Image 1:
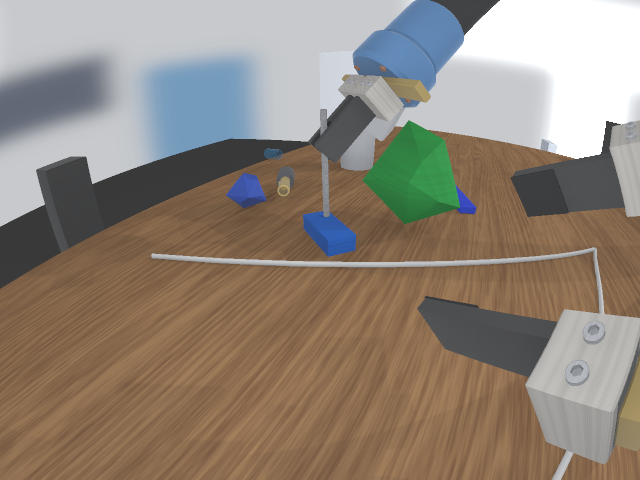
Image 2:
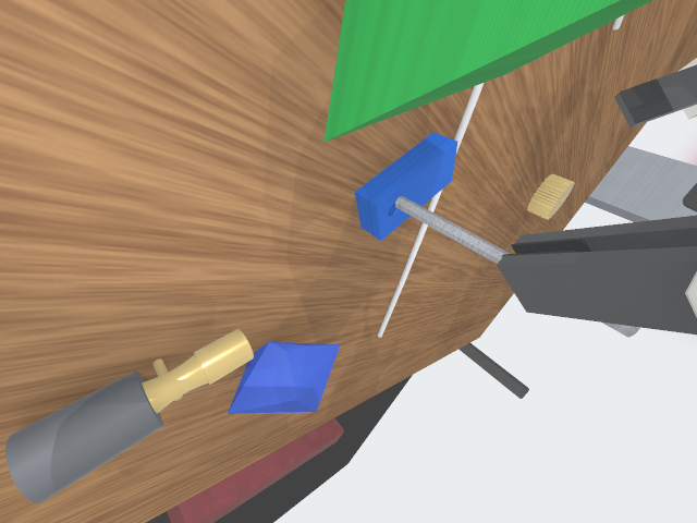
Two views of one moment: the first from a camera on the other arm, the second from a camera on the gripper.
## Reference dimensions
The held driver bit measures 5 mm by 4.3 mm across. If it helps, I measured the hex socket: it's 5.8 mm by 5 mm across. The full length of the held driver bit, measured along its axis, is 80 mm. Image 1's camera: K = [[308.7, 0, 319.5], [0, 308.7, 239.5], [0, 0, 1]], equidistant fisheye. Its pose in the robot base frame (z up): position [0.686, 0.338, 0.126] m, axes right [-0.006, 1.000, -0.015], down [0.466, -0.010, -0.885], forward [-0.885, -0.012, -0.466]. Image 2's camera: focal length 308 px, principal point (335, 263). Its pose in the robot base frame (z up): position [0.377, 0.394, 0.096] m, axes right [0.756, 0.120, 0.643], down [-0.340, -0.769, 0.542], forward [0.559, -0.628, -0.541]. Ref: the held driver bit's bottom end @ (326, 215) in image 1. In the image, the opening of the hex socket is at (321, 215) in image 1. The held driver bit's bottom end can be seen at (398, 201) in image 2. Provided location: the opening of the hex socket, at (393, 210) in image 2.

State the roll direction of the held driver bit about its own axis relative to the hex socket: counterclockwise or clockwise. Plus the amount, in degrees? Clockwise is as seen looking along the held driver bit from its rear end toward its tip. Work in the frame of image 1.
Can't tell exactly from this view: probably between 22° clockwise and 8° counterclockwise. A closer look or another angle would help.

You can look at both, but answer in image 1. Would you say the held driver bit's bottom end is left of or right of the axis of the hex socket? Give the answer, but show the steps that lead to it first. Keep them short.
Tip at (326, 215), hex socket at (321, 215)
Gap along the axis ≈ 0.3 mm
Pushed straight in, it lands at (326, 216)
Its miss has a component of 5.1 px right
Scale that way ≈ 1.32 px/mm
Offset = 5.1 / 1.32 = 3.9 mm
So: right

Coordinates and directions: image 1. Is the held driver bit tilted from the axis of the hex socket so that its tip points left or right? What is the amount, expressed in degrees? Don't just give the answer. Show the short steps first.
Tip at (326, 215)
50 mm back along its center line: (324, 151)
If it were straight, that would be at (325, 150)
The difference has a component of 1.4 px left
At about 1.44 px/mm, that's 1.4 / 1.44 = 1.0 mm
Its rear end leans asin(1.0 / 50) = 1° that way, so its tip points right
So: 1° right

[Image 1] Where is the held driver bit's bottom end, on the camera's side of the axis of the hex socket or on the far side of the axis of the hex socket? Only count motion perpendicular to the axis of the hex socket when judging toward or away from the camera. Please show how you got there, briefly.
Image 1: tip at (326, 215), hex socket at (321, 215)
Image 2: tip at (398, 201), hex socket at (393, 210)
Let g be the gap along the axis, d the offset away from image 1's camera, and s the offset to the right in image 1
s ≈ 3.9 mm
In image 1 it looks -0.2 mm out along the axis: 0.92 g + 0.39 d = -0.2
In image 2 it looks -0.3 mm out along the axis: 0.87 g - 0.42 d - 0.26 s = -0.3
Solving: g = 0.3 mm, d = -1.1 mm
So: camera's side

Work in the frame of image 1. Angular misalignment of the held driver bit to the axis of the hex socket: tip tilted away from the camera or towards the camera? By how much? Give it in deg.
4° away
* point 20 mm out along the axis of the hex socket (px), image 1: (320, 190)
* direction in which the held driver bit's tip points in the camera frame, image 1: [0.03, 0.85, 0.53]
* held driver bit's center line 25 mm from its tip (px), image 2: (454, 231)
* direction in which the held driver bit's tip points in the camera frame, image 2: [-0.69, -0.53, 0.49]
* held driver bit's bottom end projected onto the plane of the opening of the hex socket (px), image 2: (397, 200)

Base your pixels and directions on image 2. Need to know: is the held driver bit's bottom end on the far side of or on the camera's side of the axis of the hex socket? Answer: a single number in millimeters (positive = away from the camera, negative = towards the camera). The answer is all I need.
-1.0

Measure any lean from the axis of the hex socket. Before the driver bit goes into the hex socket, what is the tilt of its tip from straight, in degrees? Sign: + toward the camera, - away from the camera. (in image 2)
+4°

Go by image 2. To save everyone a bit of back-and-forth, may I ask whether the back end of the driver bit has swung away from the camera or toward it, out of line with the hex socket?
Away
